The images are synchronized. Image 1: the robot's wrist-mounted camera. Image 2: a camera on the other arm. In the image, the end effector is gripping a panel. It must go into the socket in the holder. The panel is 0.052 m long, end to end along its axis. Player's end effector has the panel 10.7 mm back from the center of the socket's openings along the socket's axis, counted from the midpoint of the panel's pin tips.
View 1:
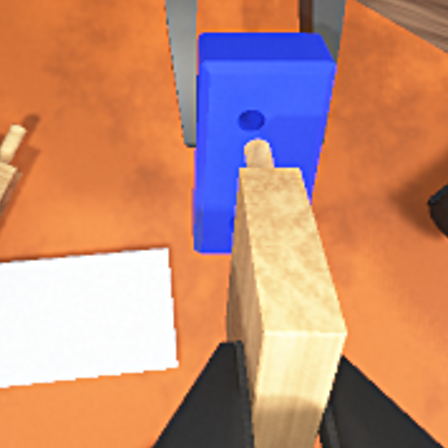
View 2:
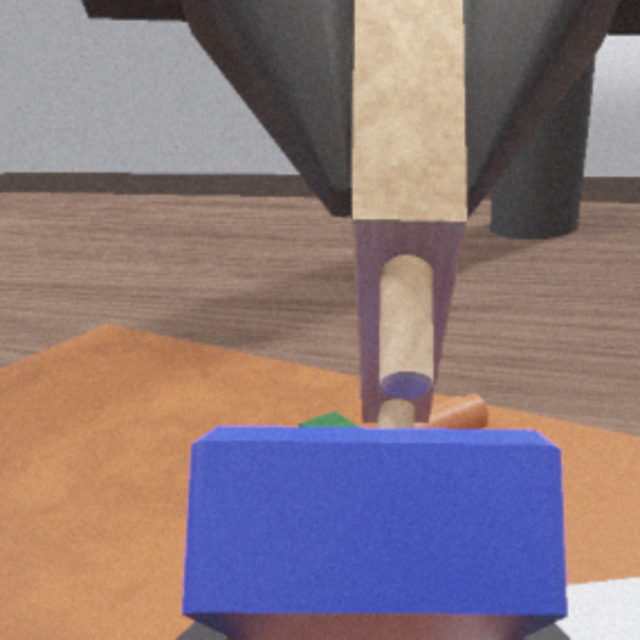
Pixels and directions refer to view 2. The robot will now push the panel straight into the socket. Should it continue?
Yes. It's lined up and straight, so push it straight in.

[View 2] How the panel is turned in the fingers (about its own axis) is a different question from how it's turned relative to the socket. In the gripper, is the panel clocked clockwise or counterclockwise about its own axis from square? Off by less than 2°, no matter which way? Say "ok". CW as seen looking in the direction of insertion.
ok
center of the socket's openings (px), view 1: (245, 175)
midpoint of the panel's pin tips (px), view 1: (250, 204)
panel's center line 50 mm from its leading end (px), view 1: (283, 413)
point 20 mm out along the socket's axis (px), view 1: (254, 232)
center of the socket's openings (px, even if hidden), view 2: (400, 523)
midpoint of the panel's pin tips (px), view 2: (400, 449)
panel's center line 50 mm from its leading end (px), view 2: (400, 139)
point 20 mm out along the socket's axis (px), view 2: (400, 387)
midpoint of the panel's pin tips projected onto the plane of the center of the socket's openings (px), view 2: (400, 523)
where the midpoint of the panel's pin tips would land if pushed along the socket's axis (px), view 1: (245, 175)
